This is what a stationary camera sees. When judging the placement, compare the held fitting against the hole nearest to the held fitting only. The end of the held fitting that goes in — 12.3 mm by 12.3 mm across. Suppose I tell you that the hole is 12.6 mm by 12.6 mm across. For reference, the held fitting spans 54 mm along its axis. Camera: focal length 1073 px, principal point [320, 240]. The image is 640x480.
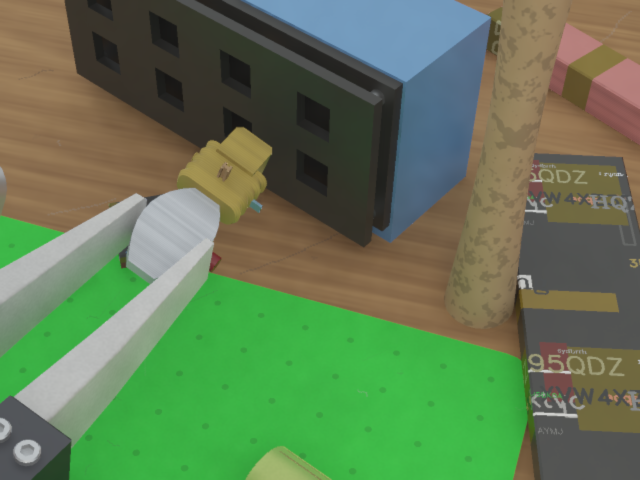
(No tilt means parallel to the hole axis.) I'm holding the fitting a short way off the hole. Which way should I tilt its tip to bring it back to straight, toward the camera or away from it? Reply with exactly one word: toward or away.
toward
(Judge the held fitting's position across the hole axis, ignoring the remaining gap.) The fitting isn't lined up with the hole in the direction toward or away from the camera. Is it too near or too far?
Too far
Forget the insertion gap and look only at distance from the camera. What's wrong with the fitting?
Too far from the camera.
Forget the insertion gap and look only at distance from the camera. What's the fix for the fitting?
Move it toward the camera.
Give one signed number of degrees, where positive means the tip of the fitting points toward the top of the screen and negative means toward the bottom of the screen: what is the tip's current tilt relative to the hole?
10
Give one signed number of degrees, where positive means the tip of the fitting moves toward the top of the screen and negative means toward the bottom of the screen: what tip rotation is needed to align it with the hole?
-10
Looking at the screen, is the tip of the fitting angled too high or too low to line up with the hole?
Too high
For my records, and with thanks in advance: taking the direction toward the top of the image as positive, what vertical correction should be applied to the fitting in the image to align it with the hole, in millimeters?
-3.1 mm
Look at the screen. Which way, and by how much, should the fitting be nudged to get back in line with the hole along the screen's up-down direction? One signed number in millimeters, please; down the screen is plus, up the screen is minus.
+3.1 mm
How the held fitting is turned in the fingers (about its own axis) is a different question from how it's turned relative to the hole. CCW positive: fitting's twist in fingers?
-12°
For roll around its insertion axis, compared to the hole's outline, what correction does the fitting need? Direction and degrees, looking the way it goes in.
Counterclockwise 21°
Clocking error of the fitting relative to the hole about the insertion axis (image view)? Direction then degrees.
CW 21 deg
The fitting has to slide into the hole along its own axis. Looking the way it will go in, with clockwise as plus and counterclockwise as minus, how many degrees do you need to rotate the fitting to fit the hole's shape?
-21°
